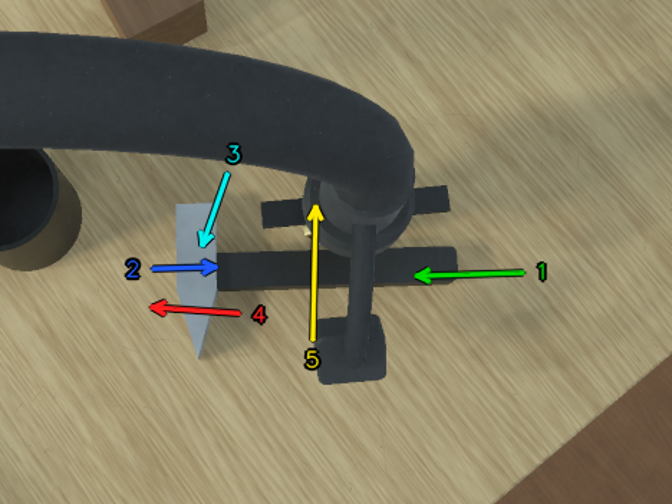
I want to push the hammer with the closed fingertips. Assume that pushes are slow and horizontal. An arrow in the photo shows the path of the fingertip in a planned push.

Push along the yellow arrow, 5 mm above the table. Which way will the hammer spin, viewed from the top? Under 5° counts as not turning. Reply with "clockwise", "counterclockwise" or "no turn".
counterclockwise
